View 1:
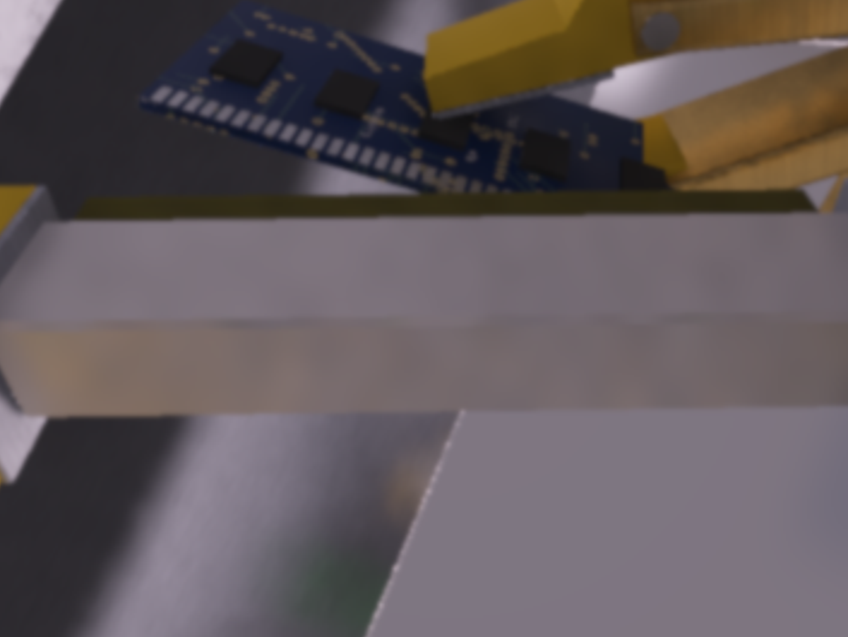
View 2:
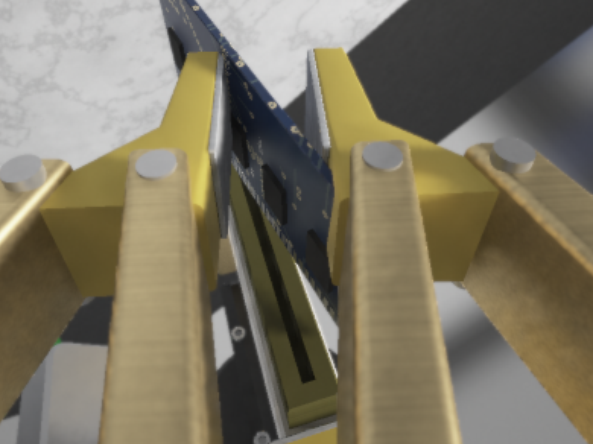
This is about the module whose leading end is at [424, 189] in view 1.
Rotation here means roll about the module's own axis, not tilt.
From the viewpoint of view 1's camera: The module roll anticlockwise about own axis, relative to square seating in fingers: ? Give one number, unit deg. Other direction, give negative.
-28

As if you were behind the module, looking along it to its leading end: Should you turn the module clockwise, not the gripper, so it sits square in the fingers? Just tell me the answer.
yes

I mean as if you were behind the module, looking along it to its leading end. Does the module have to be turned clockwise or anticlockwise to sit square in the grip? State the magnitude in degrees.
28 degrees clockwise

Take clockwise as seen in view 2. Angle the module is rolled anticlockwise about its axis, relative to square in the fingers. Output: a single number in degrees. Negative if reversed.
28
